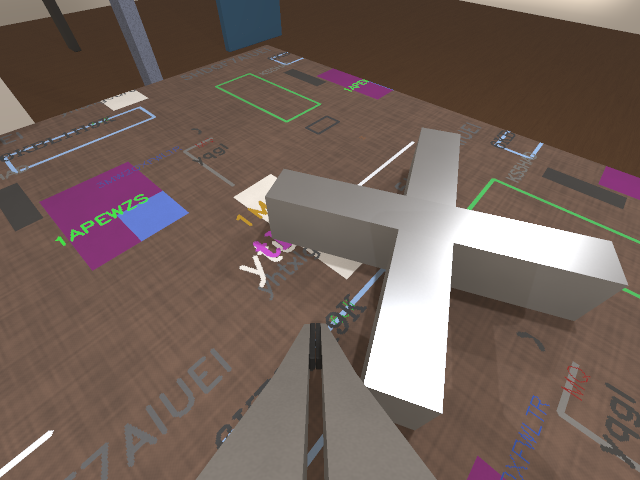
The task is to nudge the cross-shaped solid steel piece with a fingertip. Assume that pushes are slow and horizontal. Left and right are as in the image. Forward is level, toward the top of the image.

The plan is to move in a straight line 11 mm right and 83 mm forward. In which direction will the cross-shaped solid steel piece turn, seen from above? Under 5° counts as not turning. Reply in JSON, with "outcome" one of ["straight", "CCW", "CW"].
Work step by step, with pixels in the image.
The push goes from (315, 327) to (334, 205).
In the image, it goes mostly up.
The center of mass is at (419, 239). Projected to the push's height, it's at (413, 252).
The push's line passes left of the center of mass.
Pushing up, left of the center of mass, turns it clockwise.
Answer: {"outcome": "CW"}

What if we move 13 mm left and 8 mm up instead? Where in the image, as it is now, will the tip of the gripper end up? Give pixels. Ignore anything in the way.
(287, 320)

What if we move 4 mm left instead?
(307, 327)
